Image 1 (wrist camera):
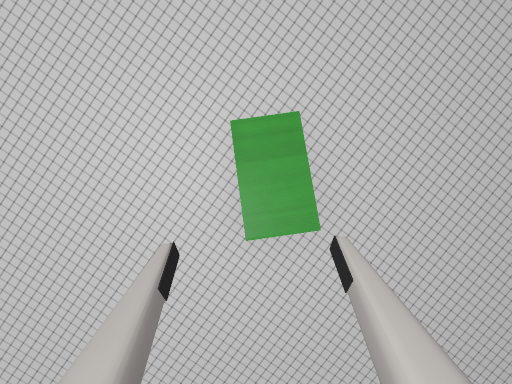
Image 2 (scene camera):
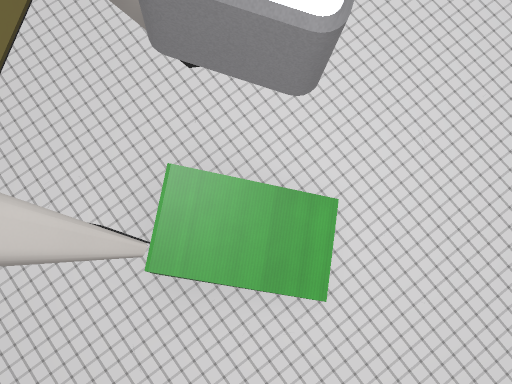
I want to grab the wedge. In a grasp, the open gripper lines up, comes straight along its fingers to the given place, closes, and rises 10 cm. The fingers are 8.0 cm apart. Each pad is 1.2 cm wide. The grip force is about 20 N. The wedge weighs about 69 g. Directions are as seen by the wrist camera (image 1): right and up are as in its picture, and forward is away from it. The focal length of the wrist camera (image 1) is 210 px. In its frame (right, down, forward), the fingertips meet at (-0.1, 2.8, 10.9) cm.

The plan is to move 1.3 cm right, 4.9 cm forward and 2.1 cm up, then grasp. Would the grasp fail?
Yes.

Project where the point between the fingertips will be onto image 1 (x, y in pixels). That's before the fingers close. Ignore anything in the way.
(272, 200)

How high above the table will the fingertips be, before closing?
2.5 cm

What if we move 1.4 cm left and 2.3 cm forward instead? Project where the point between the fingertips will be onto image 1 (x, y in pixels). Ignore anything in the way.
(233, 236)

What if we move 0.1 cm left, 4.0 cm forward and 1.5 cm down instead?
(253, 251)
